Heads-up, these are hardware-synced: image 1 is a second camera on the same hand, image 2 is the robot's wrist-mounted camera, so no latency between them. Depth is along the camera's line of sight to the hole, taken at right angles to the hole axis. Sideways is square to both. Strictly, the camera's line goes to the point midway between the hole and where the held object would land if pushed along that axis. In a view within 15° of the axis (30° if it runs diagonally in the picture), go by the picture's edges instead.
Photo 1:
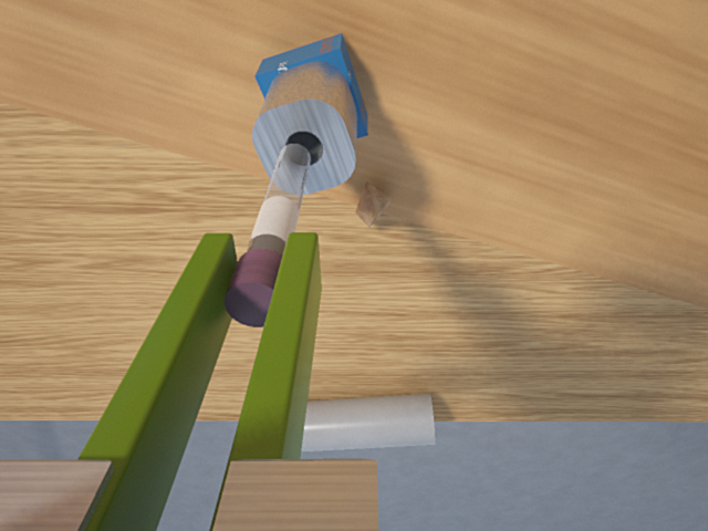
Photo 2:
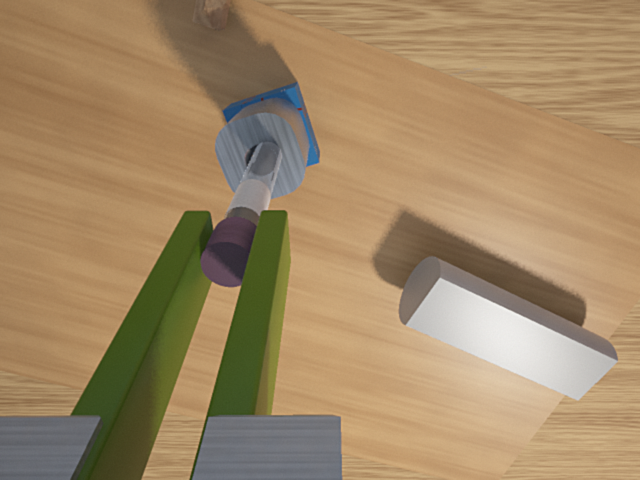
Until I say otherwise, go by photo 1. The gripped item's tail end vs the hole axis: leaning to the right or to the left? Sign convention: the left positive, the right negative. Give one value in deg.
1

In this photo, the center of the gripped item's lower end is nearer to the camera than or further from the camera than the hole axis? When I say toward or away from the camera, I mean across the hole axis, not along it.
further

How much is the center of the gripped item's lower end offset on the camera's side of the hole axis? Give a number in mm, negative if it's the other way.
-3.2

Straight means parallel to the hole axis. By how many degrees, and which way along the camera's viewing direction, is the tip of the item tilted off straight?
4° away from the camera

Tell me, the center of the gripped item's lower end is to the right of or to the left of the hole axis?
left
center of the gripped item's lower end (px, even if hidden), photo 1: [295, 157]
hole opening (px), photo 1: [304, 148]
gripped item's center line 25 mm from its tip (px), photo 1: [285, 194]
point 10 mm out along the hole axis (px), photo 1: [300, 164]
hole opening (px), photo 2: [261, 160]
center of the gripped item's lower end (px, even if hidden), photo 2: [268, 154]
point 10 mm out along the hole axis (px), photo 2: [256, 169]
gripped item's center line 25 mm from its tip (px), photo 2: [258, 181]
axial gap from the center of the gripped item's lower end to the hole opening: 0.5 mm
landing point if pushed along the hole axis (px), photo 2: [268, 153]
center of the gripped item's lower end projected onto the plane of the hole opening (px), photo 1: [295, 156]
